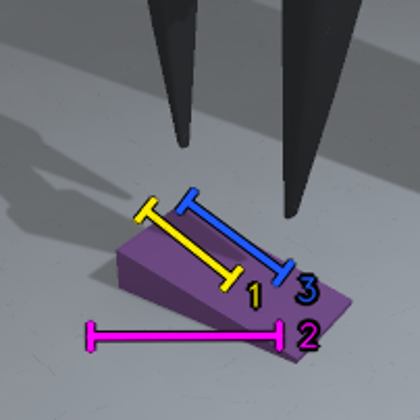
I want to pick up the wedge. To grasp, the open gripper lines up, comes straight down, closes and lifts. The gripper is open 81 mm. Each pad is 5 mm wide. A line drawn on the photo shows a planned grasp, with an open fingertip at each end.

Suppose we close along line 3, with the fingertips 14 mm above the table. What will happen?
It slips out as the fingers close.
